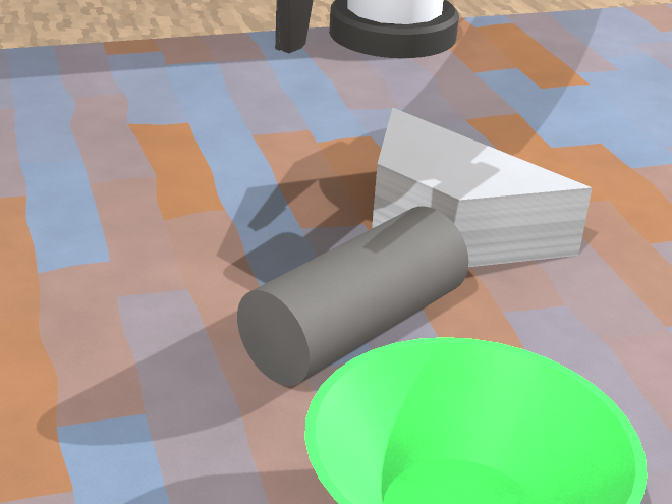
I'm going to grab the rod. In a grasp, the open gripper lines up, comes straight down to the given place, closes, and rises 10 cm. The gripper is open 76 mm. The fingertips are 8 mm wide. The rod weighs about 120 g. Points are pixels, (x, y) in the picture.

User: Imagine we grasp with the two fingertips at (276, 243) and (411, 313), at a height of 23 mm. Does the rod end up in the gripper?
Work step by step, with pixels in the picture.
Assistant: Way in: clear.
The fingers overlap it by 18 mm from their tips.
Width at the pads: 40 mm
Once gripped, the pads press on it about 10° from head-on.
Weight: about 120 g
Center of mass: (357, 291), 1 mm horizontally from the middle of where it's gripped
The pads can hold that.
Answer: Yes.
